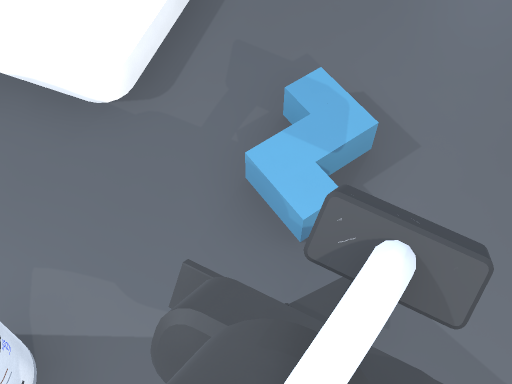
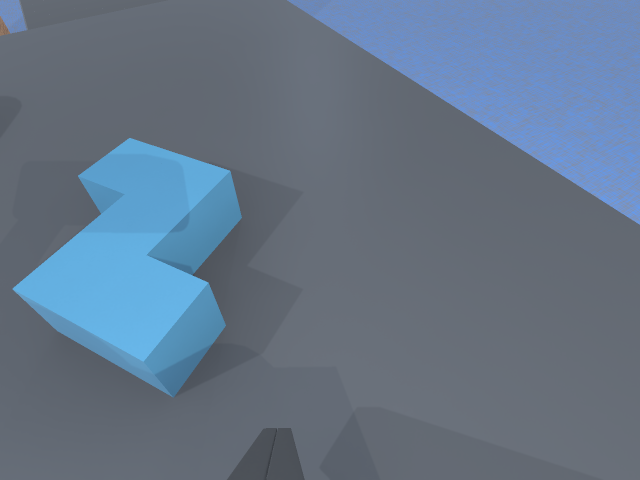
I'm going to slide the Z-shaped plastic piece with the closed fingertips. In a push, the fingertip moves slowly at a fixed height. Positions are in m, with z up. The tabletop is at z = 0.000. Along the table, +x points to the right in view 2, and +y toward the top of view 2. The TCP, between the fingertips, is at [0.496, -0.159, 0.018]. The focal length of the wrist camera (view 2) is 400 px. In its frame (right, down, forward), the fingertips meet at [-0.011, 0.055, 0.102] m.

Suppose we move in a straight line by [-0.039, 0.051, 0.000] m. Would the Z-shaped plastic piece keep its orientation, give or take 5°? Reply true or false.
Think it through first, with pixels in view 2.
The push goes from [278, 454] to [173, 289].
In view 2, it goes mostly up.
The center of mass is at [148, 246]. Projected to the push's height, it's at [144, 239].
The push's line passes through the center of mass.
Pushing up, through the center of mass, slides it with almost no turn.
Answer: true
